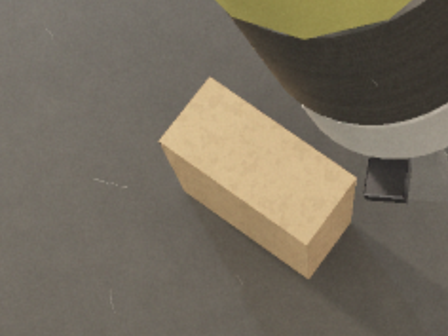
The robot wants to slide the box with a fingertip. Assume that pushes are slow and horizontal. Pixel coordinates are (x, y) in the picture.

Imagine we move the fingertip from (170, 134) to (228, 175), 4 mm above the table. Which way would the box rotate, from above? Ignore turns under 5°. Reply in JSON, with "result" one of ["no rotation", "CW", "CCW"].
{"result": "no rotation"}
